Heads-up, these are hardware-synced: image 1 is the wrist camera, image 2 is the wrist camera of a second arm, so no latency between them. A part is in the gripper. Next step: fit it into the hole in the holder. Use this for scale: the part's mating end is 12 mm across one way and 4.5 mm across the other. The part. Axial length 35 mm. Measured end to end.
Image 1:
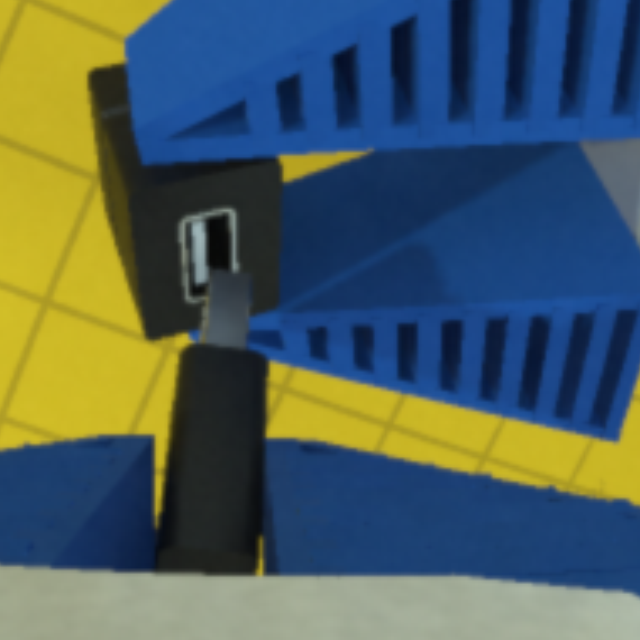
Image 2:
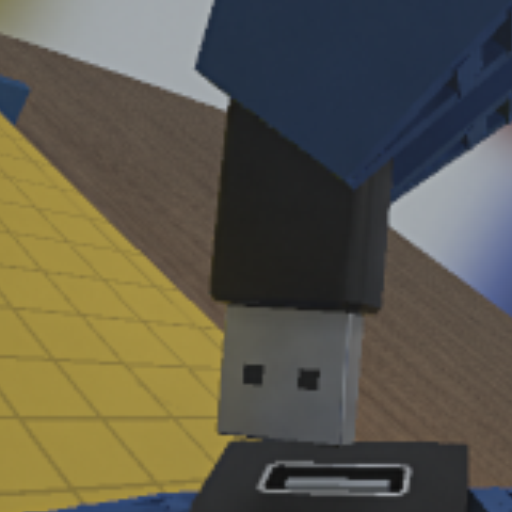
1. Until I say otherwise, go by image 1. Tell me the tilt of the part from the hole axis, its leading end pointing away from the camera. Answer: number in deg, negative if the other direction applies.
9.1

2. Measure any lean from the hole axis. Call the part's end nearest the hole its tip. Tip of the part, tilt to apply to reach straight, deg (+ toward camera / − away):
9.1°

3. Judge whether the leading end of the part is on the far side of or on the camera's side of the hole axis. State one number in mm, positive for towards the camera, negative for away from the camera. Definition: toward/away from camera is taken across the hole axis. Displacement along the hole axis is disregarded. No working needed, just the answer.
-4

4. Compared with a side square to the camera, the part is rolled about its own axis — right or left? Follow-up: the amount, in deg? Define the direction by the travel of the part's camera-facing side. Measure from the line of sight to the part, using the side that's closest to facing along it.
4.2° right

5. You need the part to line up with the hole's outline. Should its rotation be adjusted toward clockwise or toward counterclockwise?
It should be adjusted toward counterclockwise.

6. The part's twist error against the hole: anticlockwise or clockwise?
The twist error is clockwise.

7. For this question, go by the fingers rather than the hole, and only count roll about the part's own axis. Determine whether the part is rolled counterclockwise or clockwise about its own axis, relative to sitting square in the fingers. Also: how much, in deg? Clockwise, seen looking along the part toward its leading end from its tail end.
7.8° clockwise
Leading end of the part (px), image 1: (224, 308)
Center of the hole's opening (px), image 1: (209, 257)
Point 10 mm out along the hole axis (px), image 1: (236, 322)
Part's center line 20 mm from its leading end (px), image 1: (212, 451)
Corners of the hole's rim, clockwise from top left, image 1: (184, 221), (231, 210), (232, 289), (189, 300)
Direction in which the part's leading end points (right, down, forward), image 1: [0.00, -0.67, 0.75]
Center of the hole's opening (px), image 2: (335, 478)
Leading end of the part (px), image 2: (284, 439)
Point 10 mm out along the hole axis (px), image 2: (329, 377)
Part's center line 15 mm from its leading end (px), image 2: (297, 275)
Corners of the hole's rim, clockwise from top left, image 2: (273, 464), (406, 467), (401, 493), (261, 490)
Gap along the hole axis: 4 mm
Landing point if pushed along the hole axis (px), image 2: (288, 479)
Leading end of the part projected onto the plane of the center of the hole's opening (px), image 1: (214, 282)

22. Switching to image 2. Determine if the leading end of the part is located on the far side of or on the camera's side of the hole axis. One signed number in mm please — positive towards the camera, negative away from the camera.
-1

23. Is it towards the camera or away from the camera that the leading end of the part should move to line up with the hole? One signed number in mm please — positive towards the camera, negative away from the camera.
1
